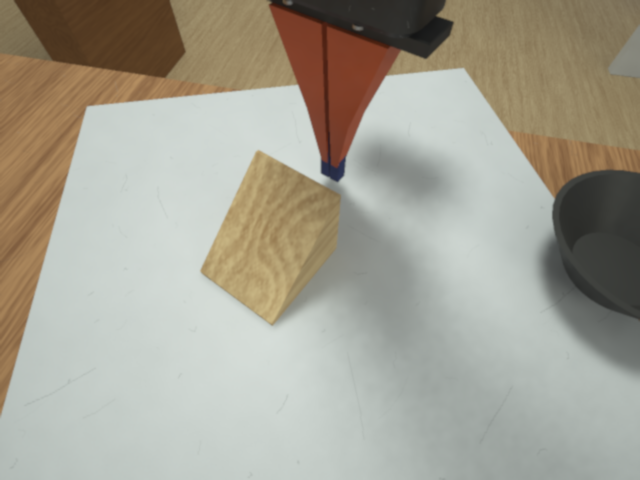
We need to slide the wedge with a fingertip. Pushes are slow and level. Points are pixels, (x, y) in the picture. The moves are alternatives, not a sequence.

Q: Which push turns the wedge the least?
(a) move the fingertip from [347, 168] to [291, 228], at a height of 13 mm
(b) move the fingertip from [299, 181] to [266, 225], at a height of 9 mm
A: (a)
